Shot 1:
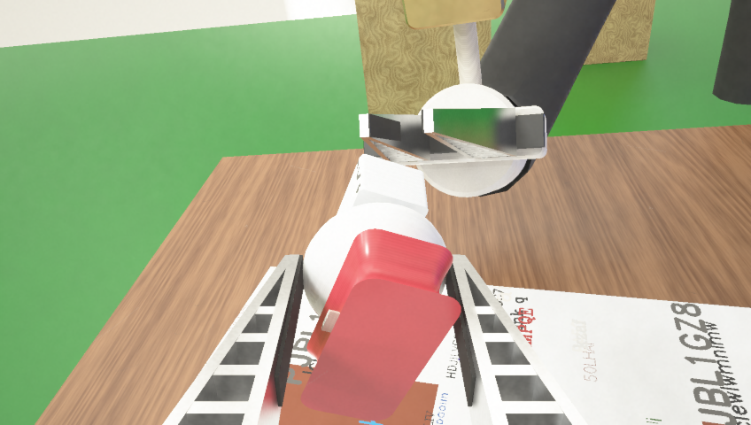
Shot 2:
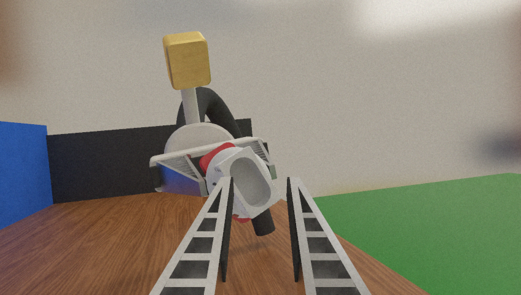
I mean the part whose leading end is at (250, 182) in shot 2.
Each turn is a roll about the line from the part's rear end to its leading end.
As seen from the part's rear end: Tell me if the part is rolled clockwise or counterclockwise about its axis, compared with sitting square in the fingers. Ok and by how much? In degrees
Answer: 20 degrees clockwise
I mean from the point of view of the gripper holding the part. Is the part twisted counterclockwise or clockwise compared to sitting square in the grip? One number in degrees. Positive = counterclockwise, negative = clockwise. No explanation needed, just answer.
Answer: -20
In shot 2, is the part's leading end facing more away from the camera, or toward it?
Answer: Toward
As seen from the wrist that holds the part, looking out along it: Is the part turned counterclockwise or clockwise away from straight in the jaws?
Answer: Clockwise
